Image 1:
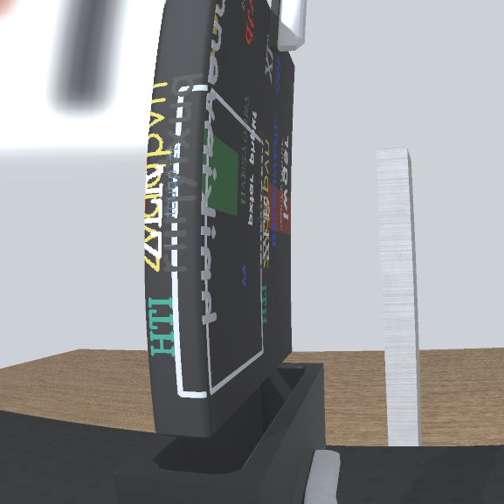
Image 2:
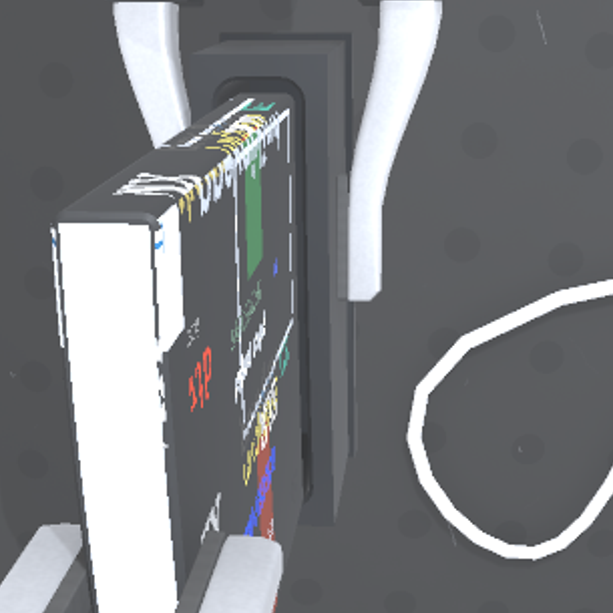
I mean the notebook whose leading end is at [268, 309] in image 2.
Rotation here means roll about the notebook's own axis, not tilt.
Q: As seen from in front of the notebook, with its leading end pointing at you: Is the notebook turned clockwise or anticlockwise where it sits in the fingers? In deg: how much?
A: 0 deg
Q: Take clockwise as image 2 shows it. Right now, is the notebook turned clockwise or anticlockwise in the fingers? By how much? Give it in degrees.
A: 0 deg
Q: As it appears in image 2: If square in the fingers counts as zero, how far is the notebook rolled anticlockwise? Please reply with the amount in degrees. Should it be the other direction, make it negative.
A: 0
